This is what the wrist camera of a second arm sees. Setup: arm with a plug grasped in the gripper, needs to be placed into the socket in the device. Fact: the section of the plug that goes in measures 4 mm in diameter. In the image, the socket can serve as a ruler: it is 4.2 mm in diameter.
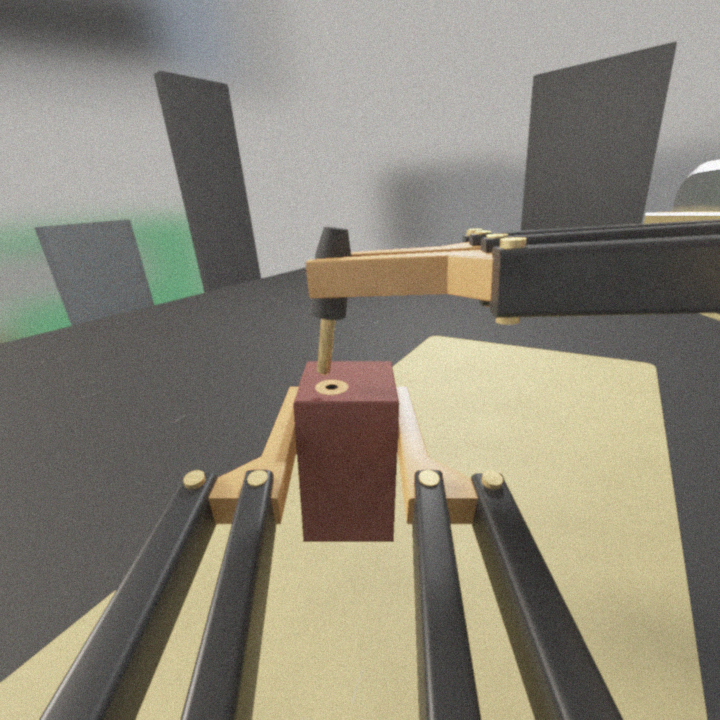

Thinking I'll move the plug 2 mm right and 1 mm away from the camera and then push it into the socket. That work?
Not yet. Swing the plug's tail end 7 degrees left, pivoting on its tip. Then make that move, and guide it straight in.
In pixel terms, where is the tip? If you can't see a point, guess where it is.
x=323, y=372
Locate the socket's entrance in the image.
x=331, y=387
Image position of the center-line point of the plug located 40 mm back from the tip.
x=335, y=234
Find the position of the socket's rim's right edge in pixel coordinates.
x=338, y=386
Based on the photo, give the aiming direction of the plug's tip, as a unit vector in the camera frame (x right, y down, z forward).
[-0.11, 0.93, 0.36]
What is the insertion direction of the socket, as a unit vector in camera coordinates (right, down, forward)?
[0.00, 0.93, 0.37]
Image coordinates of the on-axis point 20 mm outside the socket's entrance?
x=329, y=324
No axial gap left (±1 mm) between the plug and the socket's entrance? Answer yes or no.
No
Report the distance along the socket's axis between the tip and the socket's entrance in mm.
5 mm
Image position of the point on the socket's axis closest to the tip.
x=331, y=371
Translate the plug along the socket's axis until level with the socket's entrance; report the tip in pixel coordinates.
x=324, y=388
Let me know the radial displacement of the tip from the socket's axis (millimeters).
2 mm
